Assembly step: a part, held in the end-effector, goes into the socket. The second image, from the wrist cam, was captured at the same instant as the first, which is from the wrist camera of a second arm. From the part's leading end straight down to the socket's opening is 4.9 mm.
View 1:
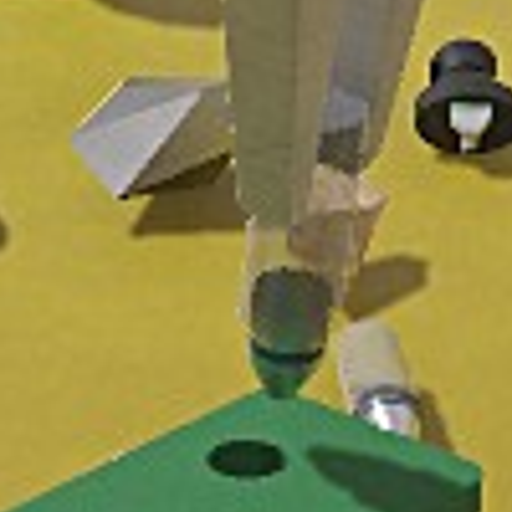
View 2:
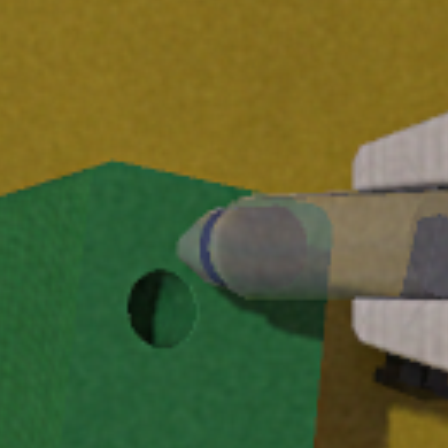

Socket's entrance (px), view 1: (248, 458)
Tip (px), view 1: (280, 391)
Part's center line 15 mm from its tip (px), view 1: (296, 258)
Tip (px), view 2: (188, 248)
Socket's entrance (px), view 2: (163, 309)
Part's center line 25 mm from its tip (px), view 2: (393, 243)
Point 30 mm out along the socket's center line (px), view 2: (358, 282)
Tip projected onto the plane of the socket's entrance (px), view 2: (162, 253)
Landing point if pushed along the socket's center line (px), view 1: (279, 436)

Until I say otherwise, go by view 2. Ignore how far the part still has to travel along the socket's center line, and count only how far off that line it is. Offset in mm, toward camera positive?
-1 mm

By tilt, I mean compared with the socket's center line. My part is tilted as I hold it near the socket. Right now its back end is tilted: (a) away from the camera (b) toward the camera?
a

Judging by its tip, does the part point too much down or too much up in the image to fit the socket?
up

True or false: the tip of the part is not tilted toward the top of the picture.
False
